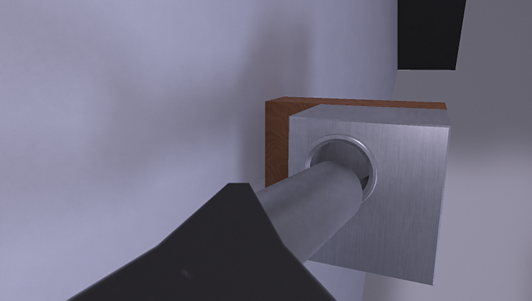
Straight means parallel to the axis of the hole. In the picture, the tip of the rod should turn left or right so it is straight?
left
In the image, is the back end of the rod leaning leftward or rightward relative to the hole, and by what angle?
Leftward, 7°
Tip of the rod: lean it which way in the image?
Left
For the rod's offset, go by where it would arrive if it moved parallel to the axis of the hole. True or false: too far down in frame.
True
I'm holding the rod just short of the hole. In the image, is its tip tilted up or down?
Down
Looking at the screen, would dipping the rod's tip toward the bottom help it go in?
No
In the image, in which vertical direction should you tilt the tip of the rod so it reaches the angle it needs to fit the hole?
Up
